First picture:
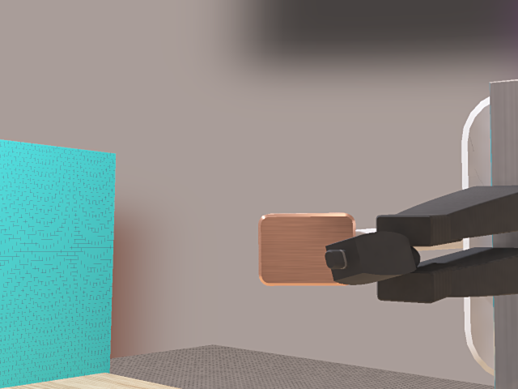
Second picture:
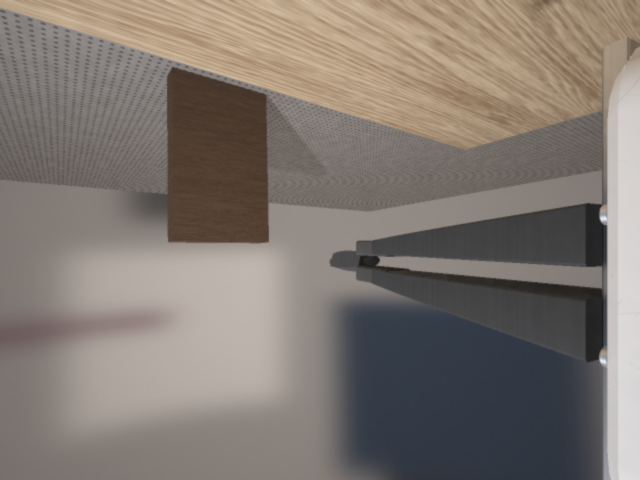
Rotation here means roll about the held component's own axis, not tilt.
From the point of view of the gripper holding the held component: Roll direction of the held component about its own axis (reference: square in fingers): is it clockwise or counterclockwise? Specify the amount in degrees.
Clockwise, 16°
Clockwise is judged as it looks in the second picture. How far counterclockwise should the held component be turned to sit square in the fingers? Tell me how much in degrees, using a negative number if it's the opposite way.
16
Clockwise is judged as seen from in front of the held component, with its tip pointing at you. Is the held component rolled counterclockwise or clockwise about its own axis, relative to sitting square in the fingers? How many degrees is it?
Counterclockwise, 16°
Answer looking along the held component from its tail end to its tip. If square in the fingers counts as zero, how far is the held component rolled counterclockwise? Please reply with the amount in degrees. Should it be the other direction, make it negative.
-16
